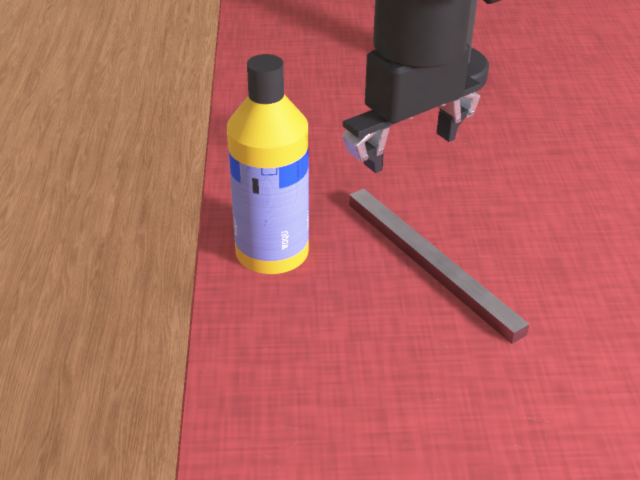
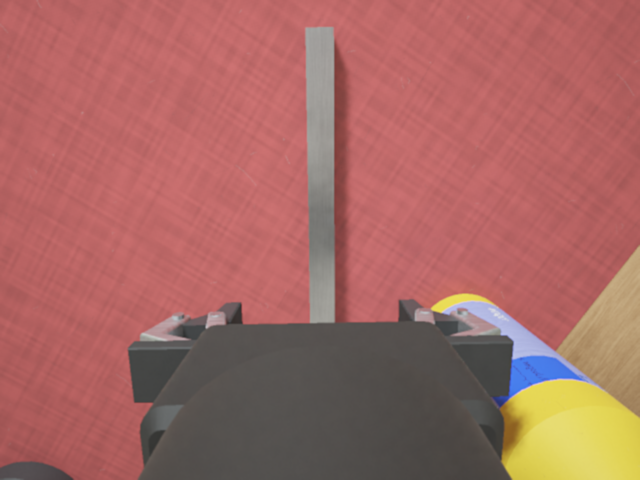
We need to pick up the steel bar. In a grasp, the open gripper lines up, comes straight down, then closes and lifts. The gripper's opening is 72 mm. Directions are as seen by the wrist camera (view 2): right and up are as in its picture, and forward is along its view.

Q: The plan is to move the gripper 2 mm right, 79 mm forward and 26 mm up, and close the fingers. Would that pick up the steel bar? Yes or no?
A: No

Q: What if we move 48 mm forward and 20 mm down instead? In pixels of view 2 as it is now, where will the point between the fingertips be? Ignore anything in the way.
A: (320, 334)

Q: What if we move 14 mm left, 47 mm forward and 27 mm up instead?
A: (296, 255)
